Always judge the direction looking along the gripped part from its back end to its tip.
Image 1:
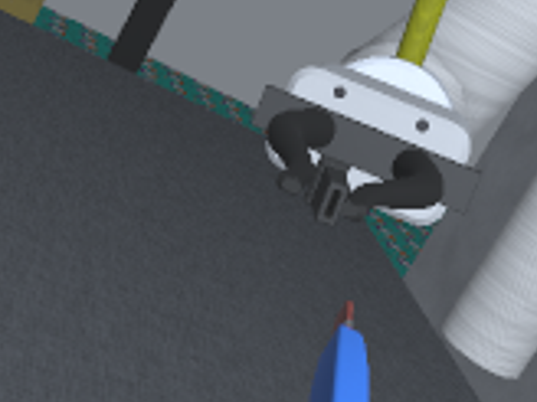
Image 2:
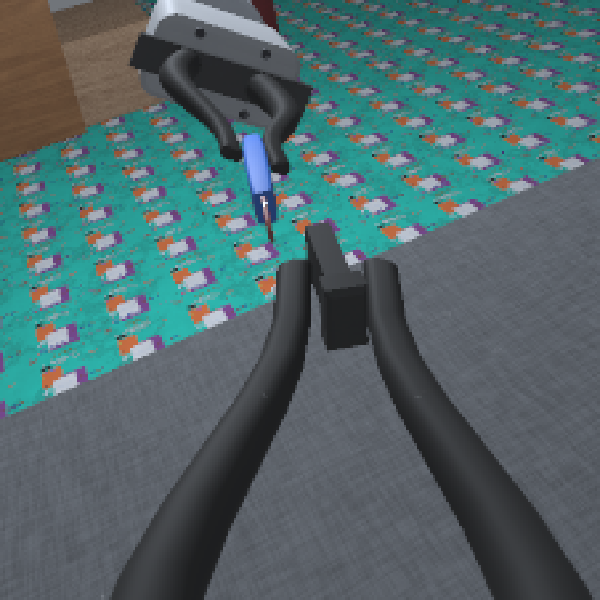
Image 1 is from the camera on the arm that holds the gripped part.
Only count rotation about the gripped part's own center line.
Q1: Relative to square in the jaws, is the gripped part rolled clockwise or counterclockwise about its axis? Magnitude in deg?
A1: 30.5 degrees clockwise

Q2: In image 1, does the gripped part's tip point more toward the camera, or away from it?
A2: away
